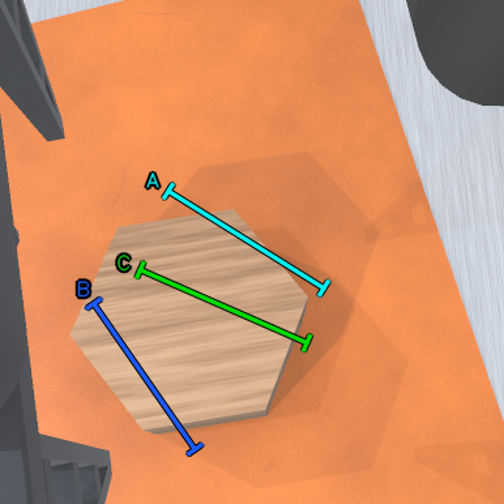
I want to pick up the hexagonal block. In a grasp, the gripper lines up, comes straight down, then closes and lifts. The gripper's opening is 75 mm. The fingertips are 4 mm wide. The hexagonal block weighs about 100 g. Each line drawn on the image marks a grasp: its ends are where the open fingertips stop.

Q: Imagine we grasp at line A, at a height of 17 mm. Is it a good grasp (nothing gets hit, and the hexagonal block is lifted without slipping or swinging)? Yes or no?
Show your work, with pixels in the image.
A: Open fingertips: (168, 191) and (323, 288)
Way in: clear.
The fingers overlap it by 17 mm from their tips.
They meet a corner or a slope.
That's too steep for friction to hold.
Answer: No
